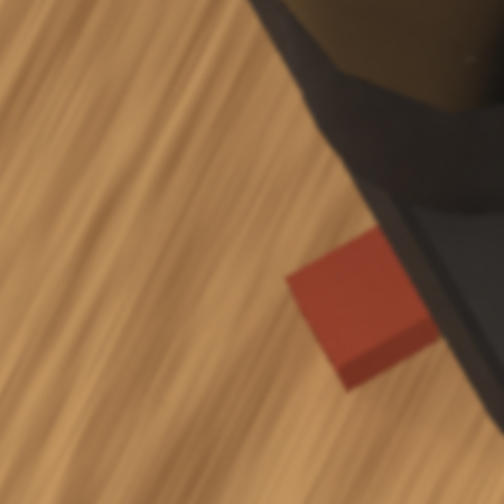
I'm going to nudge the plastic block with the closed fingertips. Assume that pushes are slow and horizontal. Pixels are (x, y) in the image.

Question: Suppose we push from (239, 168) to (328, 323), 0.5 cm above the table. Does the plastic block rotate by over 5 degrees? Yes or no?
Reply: Yes
